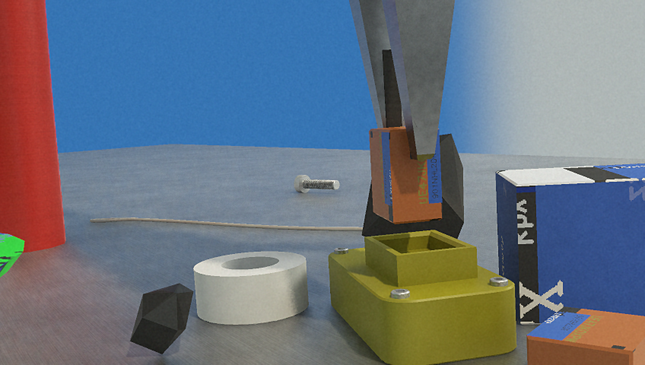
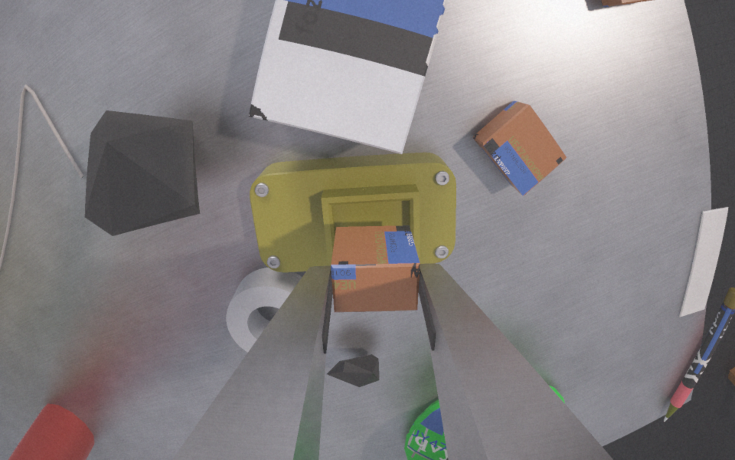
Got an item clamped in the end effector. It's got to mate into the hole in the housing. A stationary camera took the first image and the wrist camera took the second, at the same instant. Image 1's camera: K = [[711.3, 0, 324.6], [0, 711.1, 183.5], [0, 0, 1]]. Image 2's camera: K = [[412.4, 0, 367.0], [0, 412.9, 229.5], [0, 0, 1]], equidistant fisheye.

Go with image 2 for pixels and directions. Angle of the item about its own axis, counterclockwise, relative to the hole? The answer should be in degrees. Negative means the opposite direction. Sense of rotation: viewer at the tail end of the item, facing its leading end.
-3

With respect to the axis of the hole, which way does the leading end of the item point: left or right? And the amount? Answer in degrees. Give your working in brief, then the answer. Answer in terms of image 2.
Leading end at [373, 246]
20 mm back along its center line: [375, 276]
If it were straight, that would be at [375, 276]
The difference has a component of 0.0 px right
At about 3.5 px/mm, that's 0.0 / 3.5 = 0.0 mm
Its tail end leans asin(0.0 / 20) = 0° that way
=> 0 degrees

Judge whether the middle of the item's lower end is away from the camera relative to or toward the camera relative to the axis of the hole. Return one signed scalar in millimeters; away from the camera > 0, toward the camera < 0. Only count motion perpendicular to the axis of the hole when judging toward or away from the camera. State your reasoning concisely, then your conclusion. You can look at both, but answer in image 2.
Image 2: leading end at [373, 246], hole at [372, 228]
Image 1: leading end at [406, 216], hole at [417, 241]
Let g be the gap along the axis, d the offset away from image 2's camera, and s the offset to the right in image 2
s ≈ 0.0 mm
In image 2 it looks 5.9 mm out along the axis: 0.39 g + 0.92 d = 5.9
In image 1 it looks 7.7 mm out along the axis: 0.98 g - 0.07 d - 0.18 s = 7.7
Solving: g = 8.1 mm, d = 3.0 mm
=> 3.0

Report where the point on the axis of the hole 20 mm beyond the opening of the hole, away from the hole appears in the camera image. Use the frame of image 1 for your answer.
[414, 177]

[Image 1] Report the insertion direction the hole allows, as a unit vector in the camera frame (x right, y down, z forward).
[0.06, 0.99, 0.11]

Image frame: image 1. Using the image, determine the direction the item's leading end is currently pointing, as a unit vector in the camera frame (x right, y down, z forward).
[0.06, 0.99, 0.11]

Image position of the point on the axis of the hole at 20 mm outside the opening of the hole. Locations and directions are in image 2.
[373, 254]

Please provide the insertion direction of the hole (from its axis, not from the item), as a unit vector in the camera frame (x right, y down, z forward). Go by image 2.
[-0.01, -0.39, 0.92]

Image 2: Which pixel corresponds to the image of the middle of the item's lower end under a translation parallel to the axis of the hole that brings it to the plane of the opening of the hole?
[372, 236]

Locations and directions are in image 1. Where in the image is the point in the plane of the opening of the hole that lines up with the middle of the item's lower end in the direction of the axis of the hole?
[407, 242]
